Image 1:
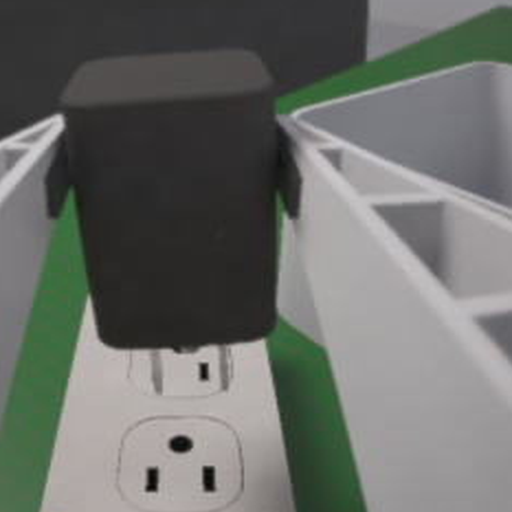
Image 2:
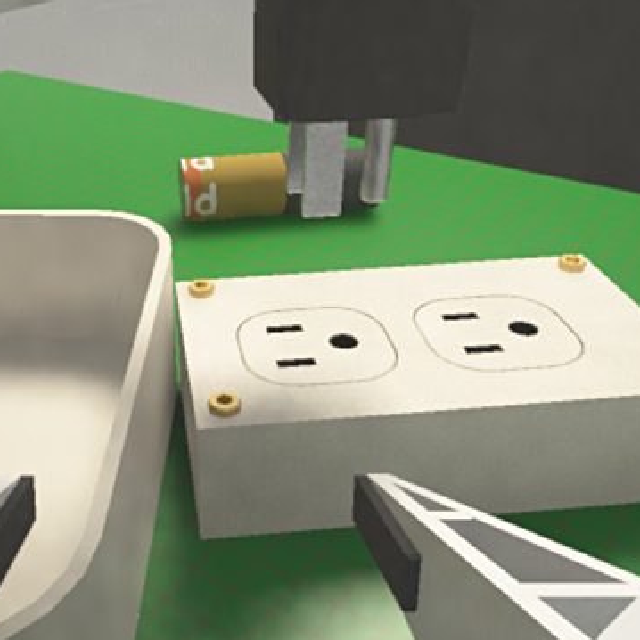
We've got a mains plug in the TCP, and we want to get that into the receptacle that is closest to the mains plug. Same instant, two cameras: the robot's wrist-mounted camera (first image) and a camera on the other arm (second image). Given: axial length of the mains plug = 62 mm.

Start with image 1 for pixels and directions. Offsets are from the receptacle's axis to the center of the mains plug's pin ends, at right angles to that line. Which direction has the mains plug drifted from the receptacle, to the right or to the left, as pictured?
It has drifted to the right.

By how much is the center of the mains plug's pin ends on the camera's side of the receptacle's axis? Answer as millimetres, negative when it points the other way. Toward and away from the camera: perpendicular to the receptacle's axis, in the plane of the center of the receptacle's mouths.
-2

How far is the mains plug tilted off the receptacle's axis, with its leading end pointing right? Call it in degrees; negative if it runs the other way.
3

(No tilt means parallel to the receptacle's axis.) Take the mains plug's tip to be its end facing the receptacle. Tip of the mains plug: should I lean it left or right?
Left.
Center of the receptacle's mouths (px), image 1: (180, 462)
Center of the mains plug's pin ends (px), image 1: (190, 366)
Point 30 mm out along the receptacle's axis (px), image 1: (179, 374)
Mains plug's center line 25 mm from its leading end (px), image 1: (182, 267)
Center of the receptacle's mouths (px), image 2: (315, 343)
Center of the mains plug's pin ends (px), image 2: (340, 201)
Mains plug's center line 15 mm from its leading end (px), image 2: (348, 110)
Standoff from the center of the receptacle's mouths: 31 mm
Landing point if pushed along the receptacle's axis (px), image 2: (326, 349)
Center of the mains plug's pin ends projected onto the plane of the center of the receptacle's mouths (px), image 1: (190, 456)
